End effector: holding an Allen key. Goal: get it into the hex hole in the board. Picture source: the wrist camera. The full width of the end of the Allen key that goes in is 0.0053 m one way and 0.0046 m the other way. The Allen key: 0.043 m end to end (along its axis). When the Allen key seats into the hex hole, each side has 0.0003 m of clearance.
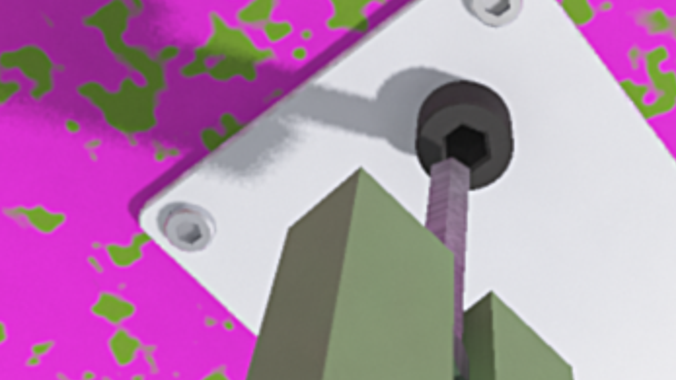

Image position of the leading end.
x=450, y=176

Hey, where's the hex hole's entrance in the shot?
x=464, y=148

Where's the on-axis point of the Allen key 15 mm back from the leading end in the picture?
x=445, y=236

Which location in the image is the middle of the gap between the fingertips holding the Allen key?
x=437, y=293

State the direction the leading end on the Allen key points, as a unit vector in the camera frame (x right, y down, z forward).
[-0.06, -0.51, 0.86]

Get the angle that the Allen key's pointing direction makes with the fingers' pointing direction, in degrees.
2°

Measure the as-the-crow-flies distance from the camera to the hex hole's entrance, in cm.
14.3 cm

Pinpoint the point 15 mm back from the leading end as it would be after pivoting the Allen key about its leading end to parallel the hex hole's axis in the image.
x=449, y=233

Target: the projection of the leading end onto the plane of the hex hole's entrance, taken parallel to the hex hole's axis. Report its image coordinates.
x=450, y=164

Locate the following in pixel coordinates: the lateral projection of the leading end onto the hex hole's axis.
x=465, y=160

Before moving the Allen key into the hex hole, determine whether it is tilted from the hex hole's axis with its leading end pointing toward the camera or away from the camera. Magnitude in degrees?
toward, 1°

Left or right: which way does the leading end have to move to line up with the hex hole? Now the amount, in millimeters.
right, 1.8 mm

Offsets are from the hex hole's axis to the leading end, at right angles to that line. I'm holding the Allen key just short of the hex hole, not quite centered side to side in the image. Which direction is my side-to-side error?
Leftward.

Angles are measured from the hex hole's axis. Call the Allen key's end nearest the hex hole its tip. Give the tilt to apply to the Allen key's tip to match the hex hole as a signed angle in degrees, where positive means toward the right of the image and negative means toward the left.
-2°

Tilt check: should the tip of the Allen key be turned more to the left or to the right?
left

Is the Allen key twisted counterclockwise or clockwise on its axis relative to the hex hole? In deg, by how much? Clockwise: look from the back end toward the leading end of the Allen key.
clockwise, 13°

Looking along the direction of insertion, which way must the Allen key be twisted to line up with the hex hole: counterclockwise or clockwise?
counterclockwise

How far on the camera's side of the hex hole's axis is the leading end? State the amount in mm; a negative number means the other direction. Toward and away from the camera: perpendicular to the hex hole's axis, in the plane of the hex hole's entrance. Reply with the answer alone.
-2.2

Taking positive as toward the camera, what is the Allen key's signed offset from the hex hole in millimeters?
-2.2 mm

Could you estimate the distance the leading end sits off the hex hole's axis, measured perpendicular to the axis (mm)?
2.8 mm
